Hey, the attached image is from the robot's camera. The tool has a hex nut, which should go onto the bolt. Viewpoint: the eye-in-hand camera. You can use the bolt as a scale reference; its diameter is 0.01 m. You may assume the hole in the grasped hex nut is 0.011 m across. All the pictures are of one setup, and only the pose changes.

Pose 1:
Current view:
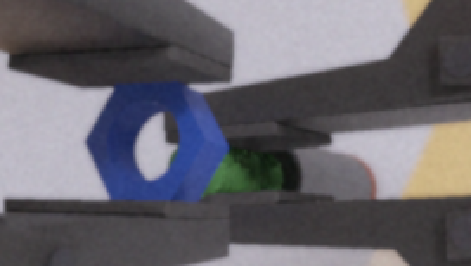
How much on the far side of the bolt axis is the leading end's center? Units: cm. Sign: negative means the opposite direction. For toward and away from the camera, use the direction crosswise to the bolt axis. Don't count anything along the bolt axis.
-0.1
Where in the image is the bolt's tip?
(194, 169)

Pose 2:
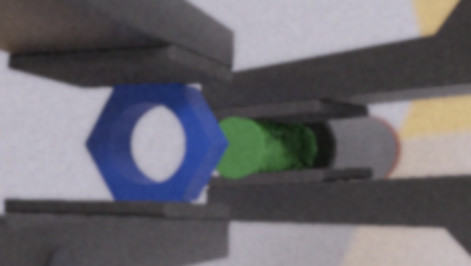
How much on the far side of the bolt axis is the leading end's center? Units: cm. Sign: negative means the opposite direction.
0.5
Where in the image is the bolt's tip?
(234, 148)

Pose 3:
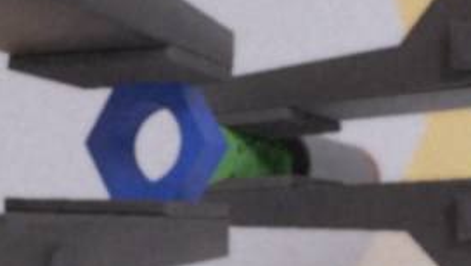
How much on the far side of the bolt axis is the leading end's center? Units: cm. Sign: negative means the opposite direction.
0.0
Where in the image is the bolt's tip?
(208, 154)

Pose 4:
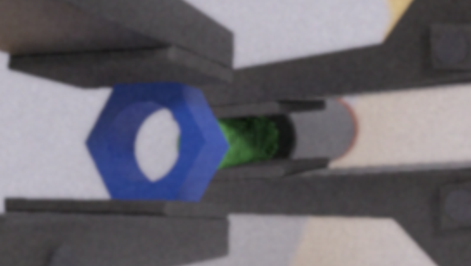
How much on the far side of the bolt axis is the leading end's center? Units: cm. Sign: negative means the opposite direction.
-0.4
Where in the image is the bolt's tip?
(202, 146)

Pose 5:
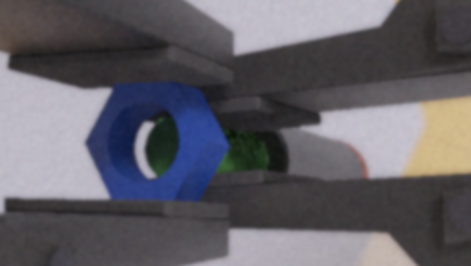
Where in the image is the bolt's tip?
(172, 148)

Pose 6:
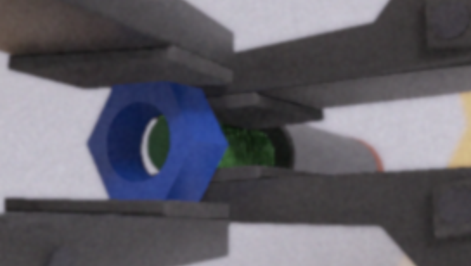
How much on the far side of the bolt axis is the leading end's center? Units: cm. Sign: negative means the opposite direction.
-0.2
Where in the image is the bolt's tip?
(173, 144)

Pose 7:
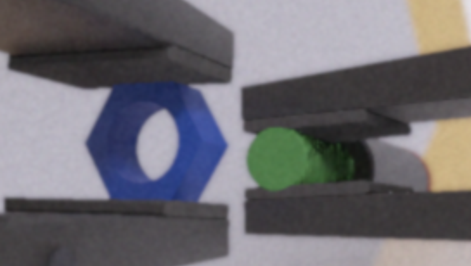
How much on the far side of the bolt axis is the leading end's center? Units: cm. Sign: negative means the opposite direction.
1.2
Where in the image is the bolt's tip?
(275, 159)

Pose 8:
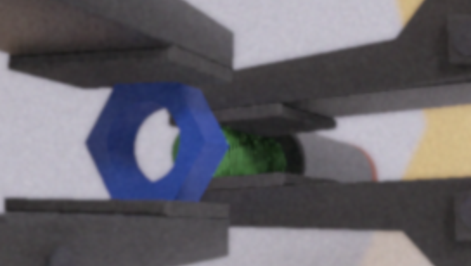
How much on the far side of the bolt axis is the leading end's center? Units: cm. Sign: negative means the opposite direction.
0.0
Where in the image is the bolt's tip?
(198, 152)
